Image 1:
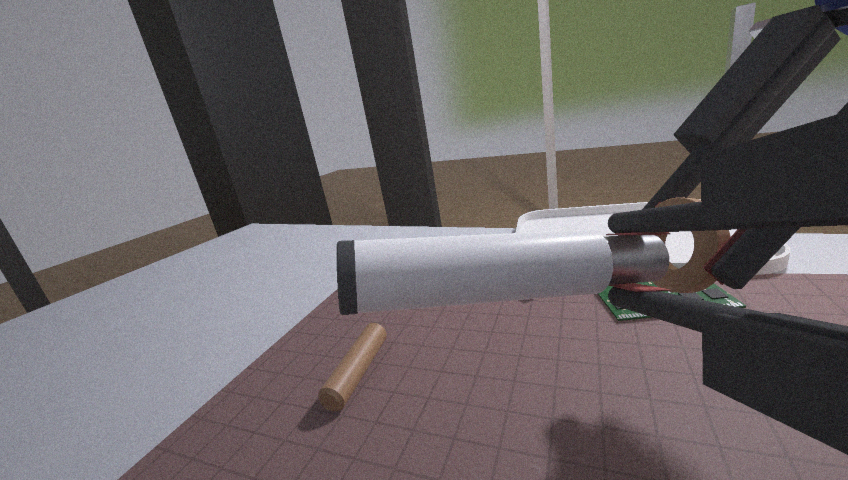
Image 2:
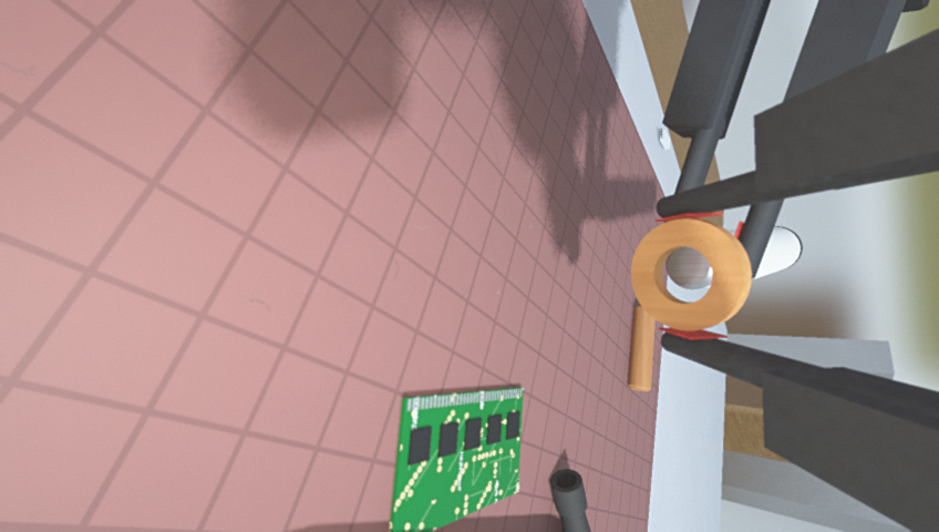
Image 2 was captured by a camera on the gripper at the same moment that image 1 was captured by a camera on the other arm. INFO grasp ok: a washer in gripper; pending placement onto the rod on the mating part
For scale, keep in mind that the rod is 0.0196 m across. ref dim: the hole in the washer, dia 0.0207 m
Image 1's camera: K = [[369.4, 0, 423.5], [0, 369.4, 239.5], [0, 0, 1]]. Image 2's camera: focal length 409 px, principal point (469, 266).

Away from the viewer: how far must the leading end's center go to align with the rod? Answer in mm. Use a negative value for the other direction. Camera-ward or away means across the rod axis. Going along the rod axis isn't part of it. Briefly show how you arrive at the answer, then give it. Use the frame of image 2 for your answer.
Image 2: leading end at (689, 274), rod at (688, 265)
Image 1: leading end at (672, 244), rod at (653, 257)
Let g be the gap along the axis, d the offset away from image 2's camera, and s the offset downward in image 2
s ≈ 3.3 mm
In image 2 it looks 0.4 mm out along the axis: 0.37 g + 0.93 d - 0.02 s = 0.4
In image 1 it looks 7.2 mm out along the axis: 0.74 g - 0.38 d - 0.55 s = 7.2
Solving: g = 10.3 mm, d = -3.6 mm
So: 3.6
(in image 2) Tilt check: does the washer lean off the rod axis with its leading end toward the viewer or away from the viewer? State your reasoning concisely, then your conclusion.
Leading end at (689, 274)
10 mm back along its center line: (675, 275)
If it were straight, that would be at (678, 276)
The difference has a component of 2.1 px away from the viewer
At about 2.91 px/mm, that's 2.1 / 2.91 = 0.7 mm
Its back end leans asin(0.7 / 10) = 4° that way, so its leading end points toward the viewer
So: Toward
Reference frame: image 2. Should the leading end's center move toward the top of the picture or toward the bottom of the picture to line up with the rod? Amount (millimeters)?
Up, 3.3 mm
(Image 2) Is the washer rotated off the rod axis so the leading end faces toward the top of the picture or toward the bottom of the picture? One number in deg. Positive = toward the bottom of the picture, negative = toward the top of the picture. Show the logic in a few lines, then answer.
Leading end at (689, 274)
10 mm back along its center line: (675, 275)
If it were straight, that would be at (678, 276)
The difference has a component of 1.8 px toward the top of the picture
At about 2.87 px/mm, that's 1.8 / 2.87 = 0.6 mm
Its back end leans asin(0.6 / 10) = 3° that way, so its leading end points toward the bottom of the picture
So: 3
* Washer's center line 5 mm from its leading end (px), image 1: (682, 245)
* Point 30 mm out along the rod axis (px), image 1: (714, 253)
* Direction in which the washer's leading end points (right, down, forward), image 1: [-0.99, -0.05, -0.16]
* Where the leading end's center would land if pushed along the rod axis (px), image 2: (700, 271)
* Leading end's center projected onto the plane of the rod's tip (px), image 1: (651, 246)
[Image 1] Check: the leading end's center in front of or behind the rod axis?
Behind
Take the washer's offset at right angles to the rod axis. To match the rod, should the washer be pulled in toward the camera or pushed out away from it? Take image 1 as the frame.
Pulled in
